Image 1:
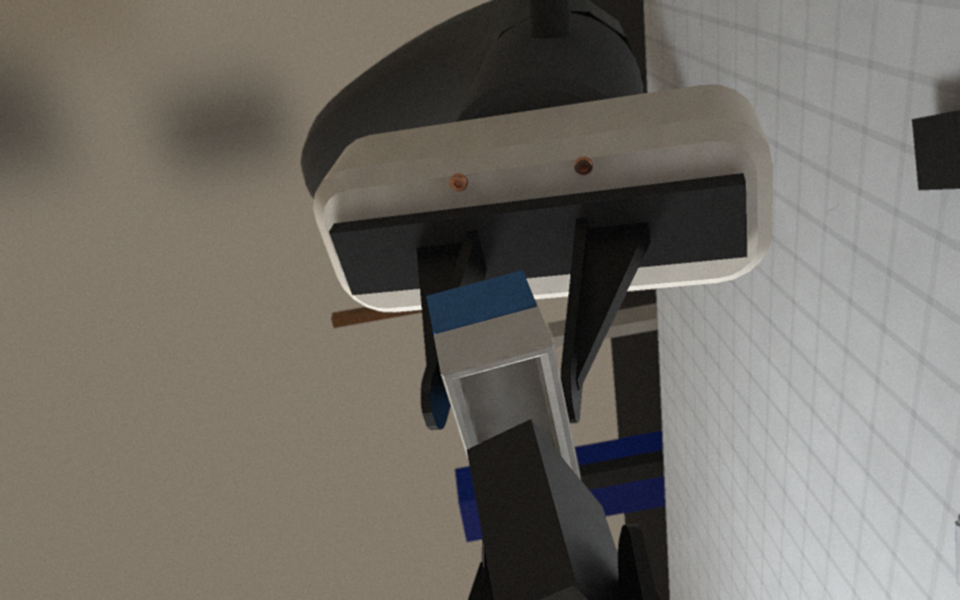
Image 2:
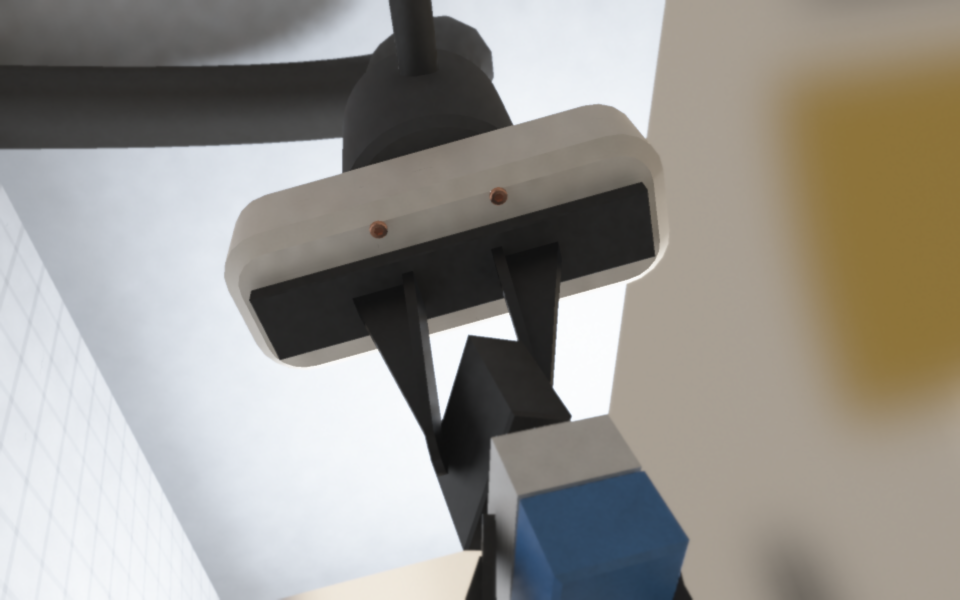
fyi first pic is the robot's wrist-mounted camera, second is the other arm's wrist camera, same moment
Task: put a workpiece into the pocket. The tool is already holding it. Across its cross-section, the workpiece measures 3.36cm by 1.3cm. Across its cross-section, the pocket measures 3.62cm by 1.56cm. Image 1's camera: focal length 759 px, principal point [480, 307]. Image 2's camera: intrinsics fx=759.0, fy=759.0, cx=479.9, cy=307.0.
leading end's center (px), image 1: [537, 477]
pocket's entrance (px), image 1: [518, 441]
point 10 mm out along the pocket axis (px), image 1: [529, 478]
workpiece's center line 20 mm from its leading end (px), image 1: [563, 572]
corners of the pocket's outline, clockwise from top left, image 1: [459, 382], [541, 360], [570, 493], [498, 513]
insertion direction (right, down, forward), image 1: [-0.16, -0.52, 0.84]
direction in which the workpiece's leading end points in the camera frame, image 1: [-0.16, -0.64, 0.75]
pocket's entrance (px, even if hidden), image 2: [541, 505]
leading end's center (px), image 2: [517, 487]
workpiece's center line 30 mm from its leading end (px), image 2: [475, 403]
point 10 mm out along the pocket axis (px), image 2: [522, 467]
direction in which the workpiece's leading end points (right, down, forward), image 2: [0.28, 0.44, -0.86]
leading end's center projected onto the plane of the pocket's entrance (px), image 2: [531, 517]
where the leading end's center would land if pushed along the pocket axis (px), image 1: [529, 449]
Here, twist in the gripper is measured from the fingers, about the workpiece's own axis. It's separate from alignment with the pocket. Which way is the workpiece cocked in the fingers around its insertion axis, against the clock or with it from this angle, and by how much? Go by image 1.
Against the clock, 30.9°
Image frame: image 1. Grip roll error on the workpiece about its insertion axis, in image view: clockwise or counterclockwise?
counterclockwise
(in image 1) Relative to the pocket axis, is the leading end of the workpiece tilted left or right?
right
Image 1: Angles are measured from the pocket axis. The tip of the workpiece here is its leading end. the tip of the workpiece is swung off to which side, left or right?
right
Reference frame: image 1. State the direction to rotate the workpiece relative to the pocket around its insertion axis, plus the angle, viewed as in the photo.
clockwise, 17.4°
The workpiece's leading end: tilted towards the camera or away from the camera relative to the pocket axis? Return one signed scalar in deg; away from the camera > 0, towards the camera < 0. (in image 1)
-8.2
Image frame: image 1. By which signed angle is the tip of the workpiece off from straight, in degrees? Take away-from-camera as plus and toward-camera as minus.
-8.2°
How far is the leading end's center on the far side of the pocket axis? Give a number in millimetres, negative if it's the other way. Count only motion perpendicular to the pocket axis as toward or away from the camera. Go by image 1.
2.8
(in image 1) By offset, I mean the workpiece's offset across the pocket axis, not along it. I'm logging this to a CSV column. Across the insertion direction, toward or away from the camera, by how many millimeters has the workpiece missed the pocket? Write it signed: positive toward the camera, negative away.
-2.8
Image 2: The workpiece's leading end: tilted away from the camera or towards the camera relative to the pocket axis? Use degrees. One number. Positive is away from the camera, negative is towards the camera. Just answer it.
-8.3
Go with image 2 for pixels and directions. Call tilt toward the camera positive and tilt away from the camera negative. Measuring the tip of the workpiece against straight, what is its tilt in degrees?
+8.3°
